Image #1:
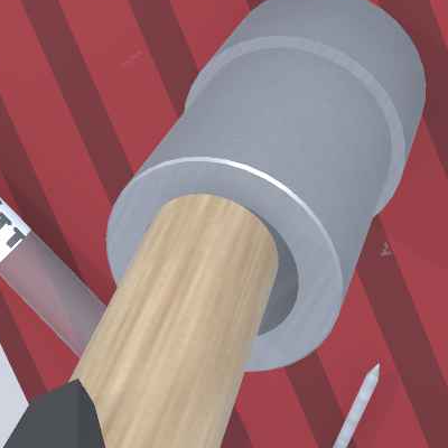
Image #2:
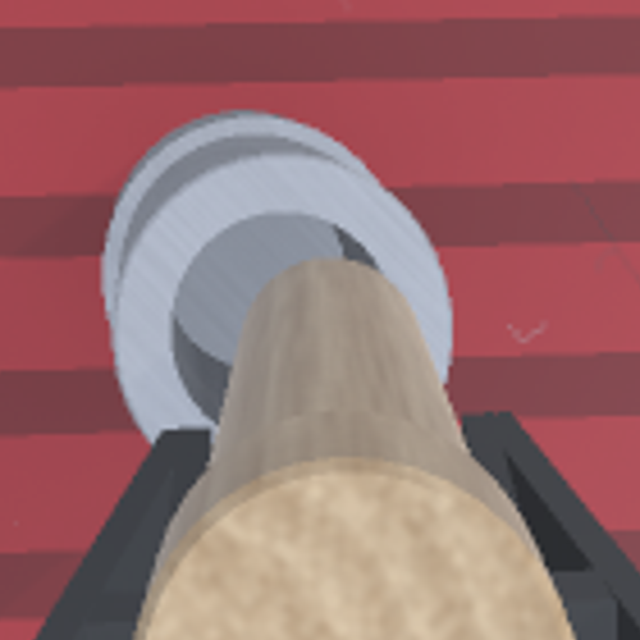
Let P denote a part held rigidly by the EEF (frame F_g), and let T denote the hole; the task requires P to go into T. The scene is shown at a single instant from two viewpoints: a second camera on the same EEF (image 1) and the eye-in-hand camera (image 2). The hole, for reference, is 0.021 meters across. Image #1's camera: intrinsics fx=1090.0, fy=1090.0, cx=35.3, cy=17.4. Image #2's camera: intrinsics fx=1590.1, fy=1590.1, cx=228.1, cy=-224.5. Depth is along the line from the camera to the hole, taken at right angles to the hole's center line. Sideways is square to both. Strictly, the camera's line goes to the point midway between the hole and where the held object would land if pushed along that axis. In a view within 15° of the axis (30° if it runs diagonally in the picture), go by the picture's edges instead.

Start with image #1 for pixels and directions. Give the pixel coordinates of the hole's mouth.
(218, 268)
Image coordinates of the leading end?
(216, 240)
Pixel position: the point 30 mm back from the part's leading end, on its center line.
(146, 406)
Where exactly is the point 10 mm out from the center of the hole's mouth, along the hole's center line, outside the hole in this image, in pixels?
(194, 311)
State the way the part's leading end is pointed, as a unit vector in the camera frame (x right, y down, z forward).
[0.38, -0.41, 0.83]
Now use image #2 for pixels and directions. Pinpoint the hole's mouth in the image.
(283, 328)
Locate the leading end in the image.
(330, 348)
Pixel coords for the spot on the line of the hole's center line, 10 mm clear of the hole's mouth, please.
(293, 347)
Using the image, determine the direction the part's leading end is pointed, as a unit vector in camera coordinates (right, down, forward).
[0.05, 0.17, 0.98]
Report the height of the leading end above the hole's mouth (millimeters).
1 mm
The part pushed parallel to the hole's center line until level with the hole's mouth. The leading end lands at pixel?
(329, 347)
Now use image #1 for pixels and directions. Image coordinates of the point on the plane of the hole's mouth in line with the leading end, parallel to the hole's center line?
(217, 237)
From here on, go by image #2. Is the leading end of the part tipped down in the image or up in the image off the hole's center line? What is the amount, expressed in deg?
Up, 1 degree
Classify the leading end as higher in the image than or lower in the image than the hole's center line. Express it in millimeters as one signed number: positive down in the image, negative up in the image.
2
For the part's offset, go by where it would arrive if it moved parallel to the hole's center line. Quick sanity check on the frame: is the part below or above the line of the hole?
Below
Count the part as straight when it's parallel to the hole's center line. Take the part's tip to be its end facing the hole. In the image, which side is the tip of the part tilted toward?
Right
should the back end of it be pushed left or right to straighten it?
right
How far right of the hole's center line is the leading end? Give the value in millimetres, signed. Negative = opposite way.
4
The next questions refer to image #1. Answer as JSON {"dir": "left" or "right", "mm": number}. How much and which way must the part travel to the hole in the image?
{"dir": "right", "mm": 2}
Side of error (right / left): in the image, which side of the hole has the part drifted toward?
Left
